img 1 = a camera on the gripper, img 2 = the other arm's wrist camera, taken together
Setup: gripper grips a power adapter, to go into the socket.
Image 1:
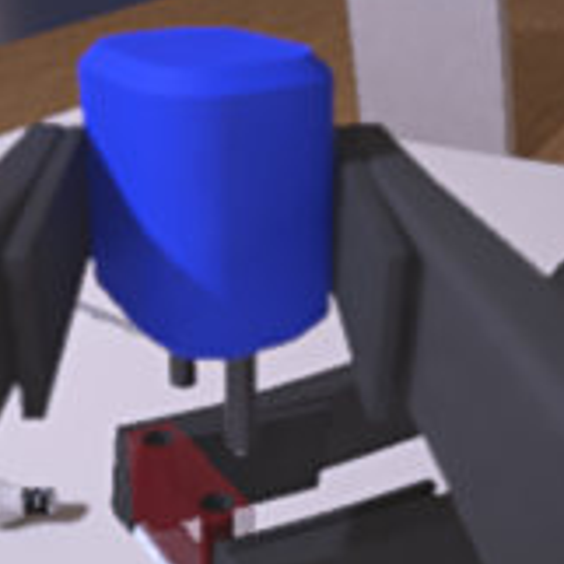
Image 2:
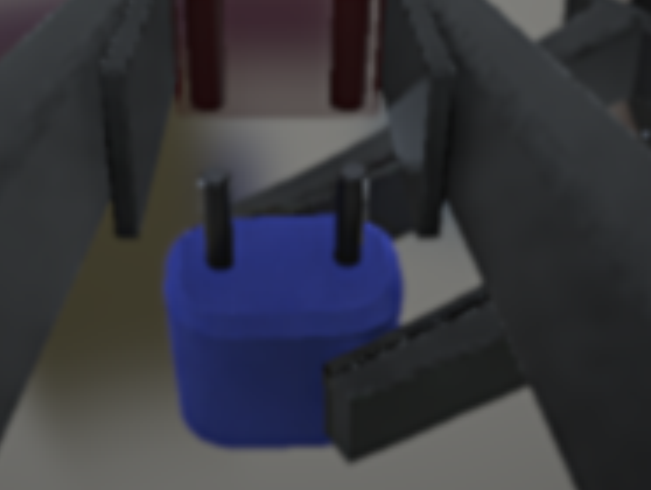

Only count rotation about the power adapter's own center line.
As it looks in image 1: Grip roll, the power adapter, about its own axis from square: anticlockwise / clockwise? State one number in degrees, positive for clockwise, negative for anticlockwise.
-26
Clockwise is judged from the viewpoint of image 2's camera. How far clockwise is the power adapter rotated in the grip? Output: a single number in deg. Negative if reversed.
26
